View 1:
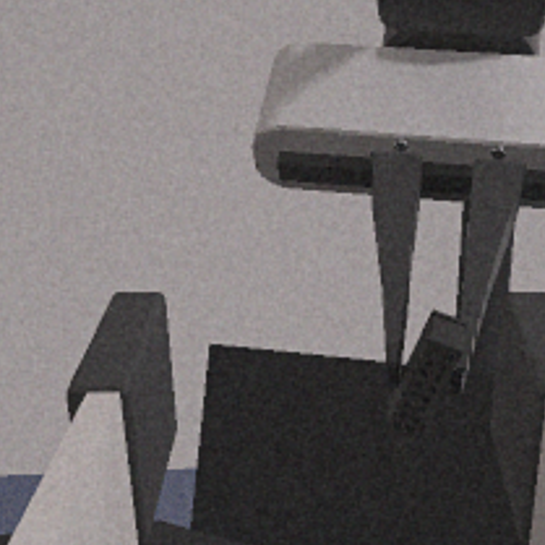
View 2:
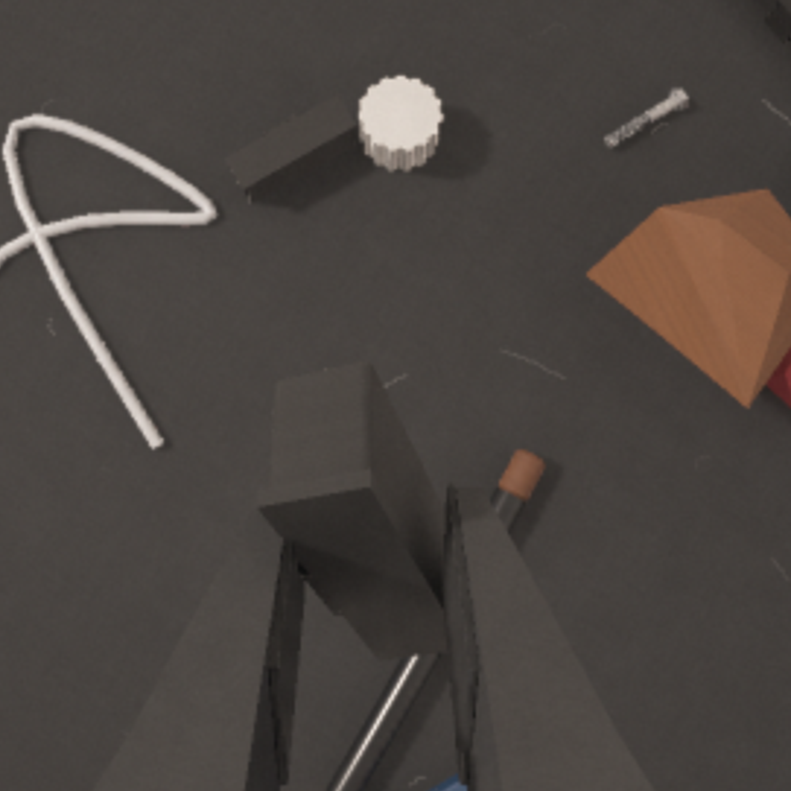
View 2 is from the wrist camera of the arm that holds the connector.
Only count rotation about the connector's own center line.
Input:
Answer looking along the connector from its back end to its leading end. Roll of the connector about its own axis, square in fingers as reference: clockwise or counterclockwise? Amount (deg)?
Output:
counterclockwise, 18°
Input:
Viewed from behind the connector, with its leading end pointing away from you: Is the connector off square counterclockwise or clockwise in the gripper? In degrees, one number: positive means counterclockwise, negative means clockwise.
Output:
+18
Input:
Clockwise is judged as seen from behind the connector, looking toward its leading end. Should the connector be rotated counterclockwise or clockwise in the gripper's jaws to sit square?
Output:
clockwise
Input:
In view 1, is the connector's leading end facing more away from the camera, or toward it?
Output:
toward
